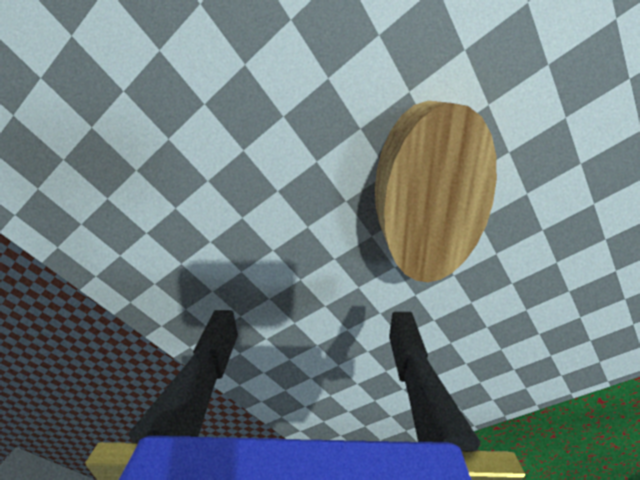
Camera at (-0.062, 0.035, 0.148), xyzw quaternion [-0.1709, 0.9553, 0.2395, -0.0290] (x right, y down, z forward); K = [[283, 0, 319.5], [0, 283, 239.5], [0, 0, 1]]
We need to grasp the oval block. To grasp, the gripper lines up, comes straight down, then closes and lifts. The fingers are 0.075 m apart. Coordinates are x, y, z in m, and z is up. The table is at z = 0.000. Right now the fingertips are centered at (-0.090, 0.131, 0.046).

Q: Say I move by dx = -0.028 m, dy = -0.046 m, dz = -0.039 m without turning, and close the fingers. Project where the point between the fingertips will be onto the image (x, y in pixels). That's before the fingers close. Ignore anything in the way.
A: (391, 227)

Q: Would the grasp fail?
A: No.

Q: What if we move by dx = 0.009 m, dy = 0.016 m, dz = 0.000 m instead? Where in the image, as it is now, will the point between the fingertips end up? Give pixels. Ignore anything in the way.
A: (285, 341)

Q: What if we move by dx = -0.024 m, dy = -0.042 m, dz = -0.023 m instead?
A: (386, 245)

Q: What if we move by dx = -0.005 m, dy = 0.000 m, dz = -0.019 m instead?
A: (323, 300)

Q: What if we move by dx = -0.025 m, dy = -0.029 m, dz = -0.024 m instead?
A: (378, 264)

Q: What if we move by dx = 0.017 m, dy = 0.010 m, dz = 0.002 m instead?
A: (273, 331)

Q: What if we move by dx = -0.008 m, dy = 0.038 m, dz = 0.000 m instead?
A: (303, 375)

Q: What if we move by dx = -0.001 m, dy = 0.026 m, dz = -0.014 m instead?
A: (299, 338)
